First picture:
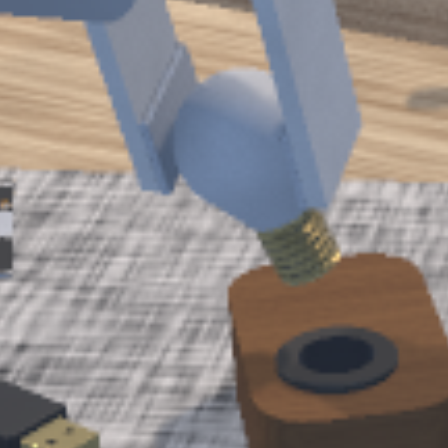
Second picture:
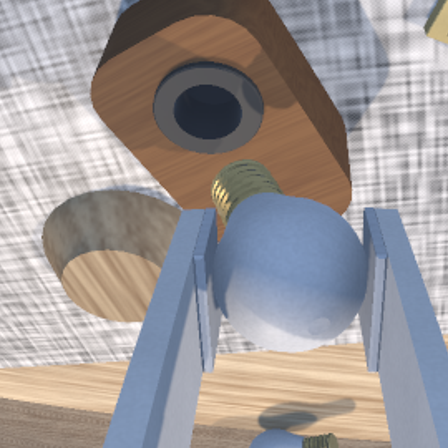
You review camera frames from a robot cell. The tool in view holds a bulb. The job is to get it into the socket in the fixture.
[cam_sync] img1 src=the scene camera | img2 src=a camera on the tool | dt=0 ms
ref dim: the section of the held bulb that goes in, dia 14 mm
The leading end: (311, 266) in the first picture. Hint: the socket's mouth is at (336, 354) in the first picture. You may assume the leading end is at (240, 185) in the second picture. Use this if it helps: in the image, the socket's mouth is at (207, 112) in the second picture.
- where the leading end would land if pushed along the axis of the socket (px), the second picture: (243, 143)
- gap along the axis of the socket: 15 mm
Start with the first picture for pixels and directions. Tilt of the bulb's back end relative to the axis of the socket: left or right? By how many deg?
left, 21.9°
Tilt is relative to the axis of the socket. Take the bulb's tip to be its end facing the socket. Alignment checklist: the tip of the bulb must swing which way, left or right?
left
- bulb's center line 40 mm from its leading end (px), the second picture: (308, 307)
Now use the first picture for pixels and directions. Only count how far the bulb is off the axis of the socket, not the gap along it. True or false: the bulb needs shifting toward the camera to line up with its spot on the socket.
True
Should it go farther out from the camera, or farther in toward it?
Farther in toward the camera, 11 mm.
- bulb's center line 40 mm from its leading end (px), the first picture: (223, 102)
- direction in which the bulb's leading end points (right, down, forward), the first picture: [0.43, 0.76, 0.49]
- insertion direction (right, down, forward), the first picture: [0.06, 0.85, 0.52]
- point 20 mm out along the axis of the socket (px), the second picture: (199, 171)
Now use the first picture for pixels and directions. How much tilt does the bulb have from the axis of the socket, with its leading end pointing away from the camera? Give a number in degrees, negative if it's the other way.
0.5
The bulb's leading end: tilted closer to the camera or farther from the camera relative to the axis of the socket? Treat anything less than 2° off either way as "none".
none
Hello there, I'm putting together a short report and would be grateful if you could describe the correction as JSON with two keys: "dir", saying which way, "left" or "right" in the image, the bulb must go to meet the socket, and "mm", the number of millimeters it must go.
{"dir": "right", "mm": 4}
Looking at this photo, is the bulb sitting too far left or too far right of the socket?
It's sitting too far left.
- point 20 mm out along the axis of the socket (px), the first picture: (330, 266)
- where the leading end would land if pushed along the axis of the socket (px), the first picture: (316, 329)
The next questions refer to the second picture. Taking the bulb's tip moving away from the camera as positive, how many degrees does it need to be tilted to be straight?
-12.0°
